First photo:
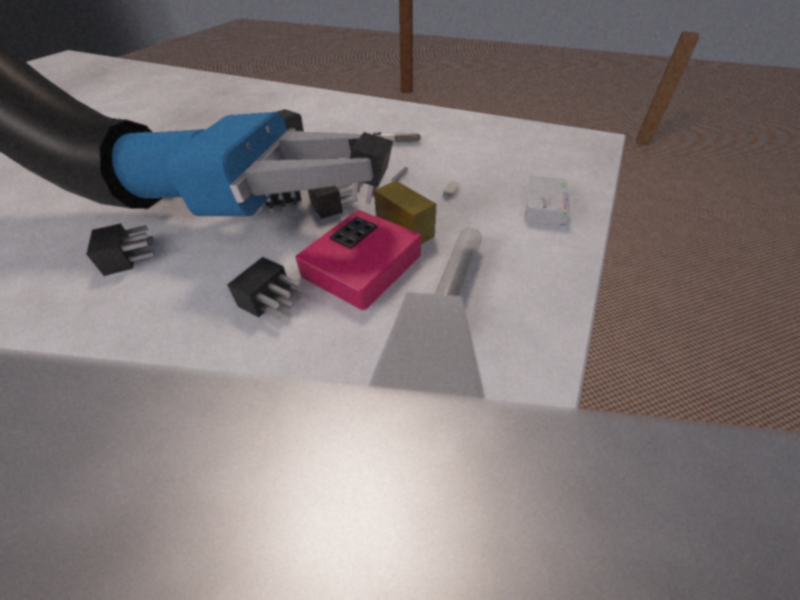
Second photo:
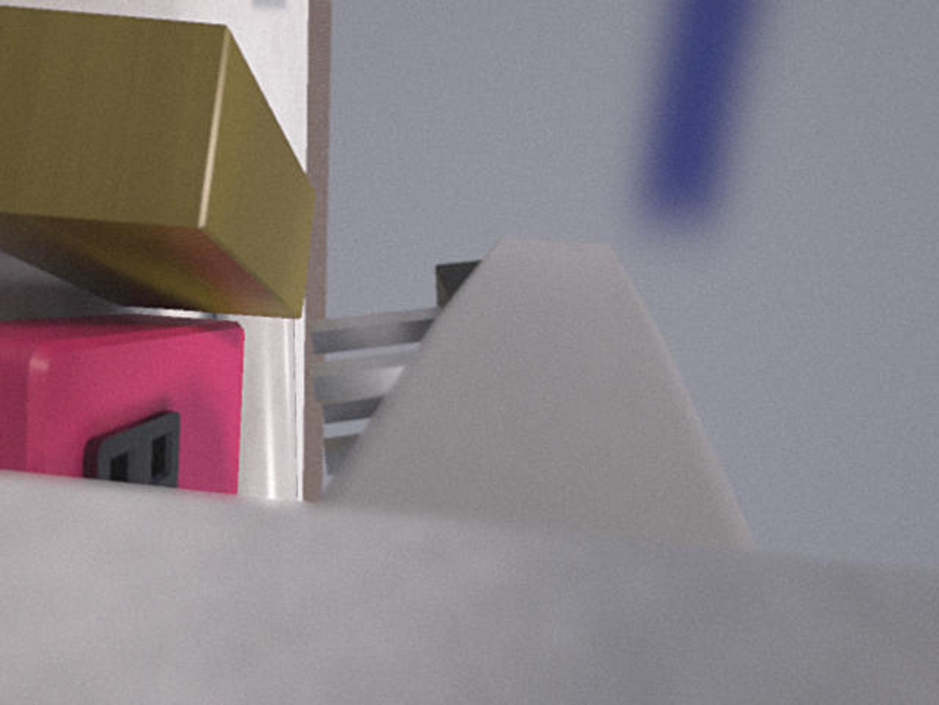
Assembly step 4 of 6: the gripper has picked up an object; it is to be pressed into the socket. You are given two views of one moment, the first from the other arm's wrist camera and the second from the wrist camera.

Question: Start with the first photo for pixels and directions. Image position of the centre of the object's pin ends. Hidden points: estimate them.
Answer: (364, 194)

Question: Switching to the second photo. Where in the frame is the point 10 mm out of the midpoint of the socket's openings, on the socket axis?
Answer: (210, 552)

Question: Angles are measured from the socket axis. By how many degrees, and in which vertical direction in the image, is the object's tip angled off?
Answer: 12.9° down

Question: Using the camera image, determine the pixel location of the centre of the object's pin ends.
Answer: (324, 431)

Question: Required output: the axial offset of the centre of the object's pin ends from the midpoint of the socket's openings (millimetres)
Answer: 26 mm

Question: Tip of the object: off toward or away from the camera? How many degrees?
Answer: Toward, 6.9°

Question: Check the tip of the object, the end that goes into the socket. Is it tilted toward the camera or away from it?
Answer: Toward the camera

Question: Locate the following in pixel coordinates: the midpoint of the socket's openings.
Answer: (141, 548)

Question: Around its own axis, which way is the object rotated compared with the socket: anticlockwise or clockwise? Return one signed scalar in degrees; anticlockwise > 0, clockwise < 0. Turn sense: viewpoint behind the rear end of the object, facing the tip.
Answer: 24.8

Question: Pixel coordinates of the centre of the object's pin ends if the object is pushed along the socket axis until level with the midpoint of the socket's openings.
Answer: (142, 418)

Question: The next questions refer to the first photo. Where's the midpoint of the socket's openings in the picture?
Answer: (353, 231)

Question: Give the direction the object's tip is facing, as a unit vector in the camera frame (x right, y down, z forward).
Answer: [-0.22, 0.70, 0.68]

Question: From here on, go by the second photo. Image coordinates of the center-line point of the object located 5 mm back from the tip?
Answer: (359, 426)

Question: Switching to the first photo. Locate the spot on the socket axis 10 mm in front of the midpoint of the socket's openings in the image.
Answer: (352, 221)

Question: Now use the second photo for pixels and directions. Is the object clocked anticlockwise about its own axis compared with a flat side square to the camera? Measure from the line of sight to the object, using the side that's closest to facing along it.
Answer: Yes

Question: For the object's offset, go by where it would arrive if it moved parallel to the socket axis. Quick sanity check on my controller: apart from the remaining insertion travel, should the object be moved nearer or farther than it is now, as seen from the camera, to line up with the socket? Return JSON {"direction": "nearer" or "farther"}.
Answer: {"direction": "farther"}

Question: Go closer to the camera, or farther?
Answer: Farther.

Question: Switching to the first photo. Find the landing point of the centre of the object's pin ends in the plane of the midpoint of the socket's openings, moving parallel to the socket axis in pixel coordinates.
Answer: (367, 219)
